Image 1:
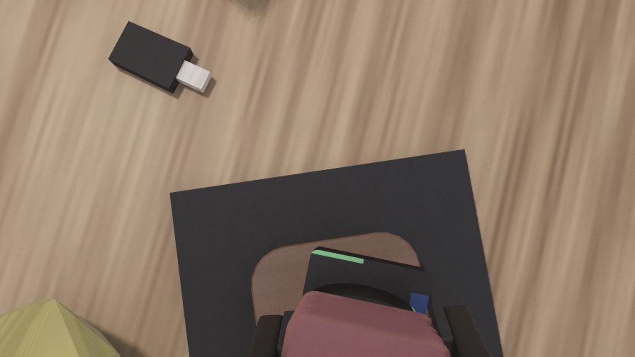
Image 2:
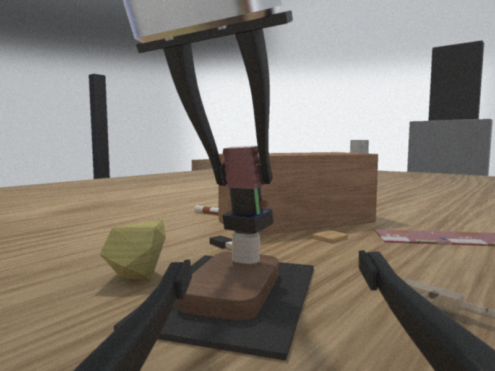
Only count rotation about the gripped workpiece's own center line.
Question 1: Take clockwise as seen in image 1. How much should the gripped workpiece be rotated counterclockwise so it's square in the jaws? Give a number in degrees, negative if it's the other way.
14.9

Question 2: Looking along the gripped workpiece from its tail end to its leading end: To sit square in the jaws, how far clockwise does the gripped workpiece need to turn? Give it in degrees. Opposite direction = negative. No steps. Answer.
-14.9
